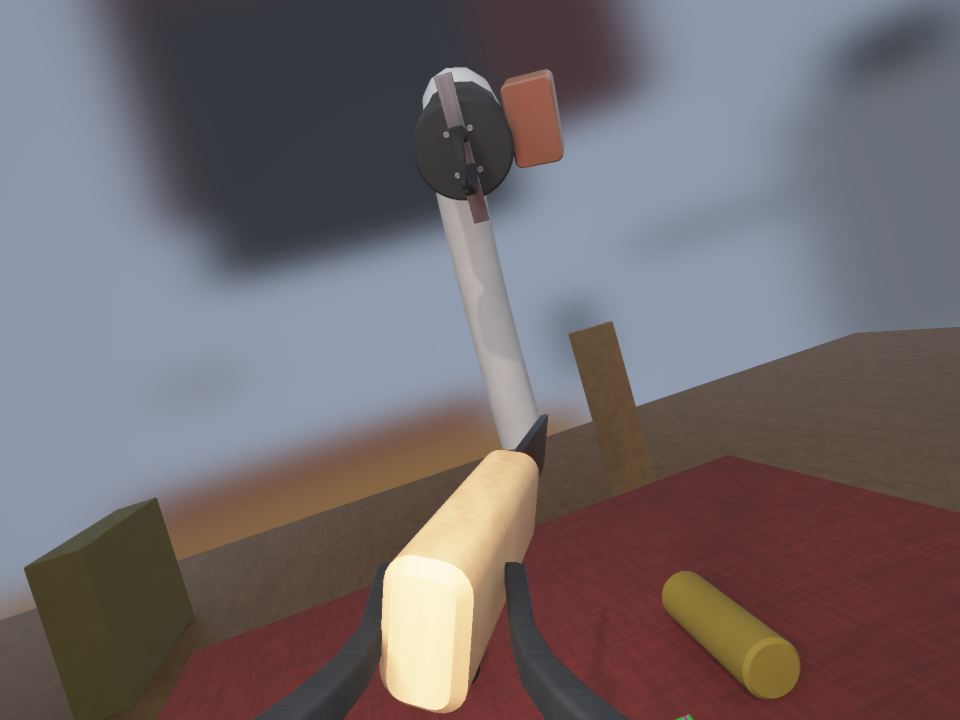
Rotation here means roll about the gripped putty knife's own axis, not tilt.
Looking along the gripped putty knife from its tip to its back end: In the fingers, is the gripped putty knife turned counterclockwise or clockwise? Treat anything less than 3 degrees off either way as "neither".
counterclockwise

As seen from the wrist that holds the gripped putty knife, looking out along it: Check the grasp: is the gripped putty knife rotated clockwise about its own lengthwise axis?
yes

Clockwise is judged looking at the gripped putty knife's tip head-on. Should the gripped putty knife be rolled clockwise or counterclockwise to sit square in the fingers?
clockwise

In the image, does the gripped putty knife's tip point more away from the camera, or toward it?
away
